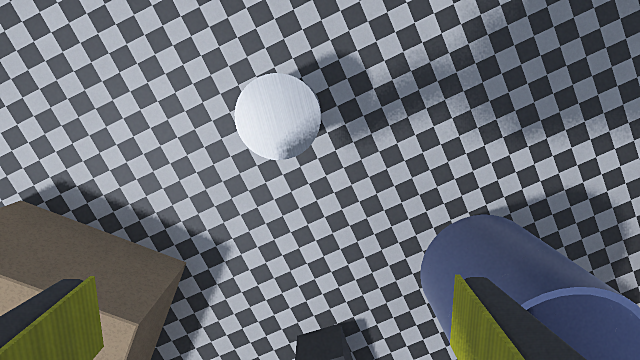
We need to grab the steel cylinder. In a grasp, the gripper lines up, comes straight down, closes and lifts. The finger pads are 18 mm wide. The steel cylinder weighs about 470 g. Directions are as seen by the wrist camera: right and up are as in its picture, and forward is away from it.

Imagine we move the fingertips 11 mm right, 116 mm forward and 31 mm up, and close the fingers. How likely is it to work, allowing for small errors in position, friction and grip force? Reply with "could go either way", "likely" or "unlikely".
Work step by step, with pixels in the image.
Open fingertips: (244, 178) and (400, 178)
Their height above the table: 26 mm
Way in: clear.
Between the pads: nothing. They close 7 mm to the side of it.
Answer: unlikely

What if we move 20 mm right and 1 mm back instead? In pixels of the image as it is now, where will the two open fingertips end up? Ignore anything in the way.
(185, 312) and (540, 311)

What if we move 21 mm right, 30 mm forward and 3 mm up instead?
(223, 267) and (489, 266)

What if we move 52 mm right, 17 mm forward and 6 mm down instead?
(325, 315) and (623, 314)
